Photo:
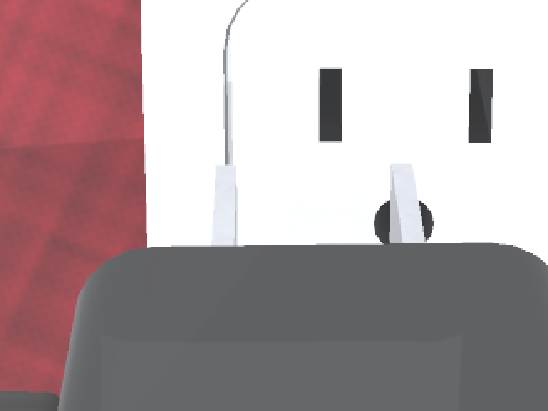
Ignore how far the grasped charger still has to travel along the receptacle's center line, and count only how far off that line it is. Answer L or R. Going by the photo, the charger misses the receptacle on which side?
L
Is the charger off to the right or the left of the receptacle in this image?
The left
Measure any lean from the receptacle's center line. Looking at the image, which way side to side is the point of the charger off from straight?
Left
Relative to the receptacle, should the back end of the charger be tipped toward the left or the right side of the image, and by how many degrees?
Toward the left side, 2.4 degrees
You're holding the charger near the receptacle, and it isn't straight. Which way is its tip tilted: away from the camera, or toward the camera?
toward
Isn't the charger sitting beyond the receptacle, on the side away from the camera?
No
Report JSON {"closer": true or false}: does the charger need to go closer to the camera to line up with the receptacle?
{"closer": false}
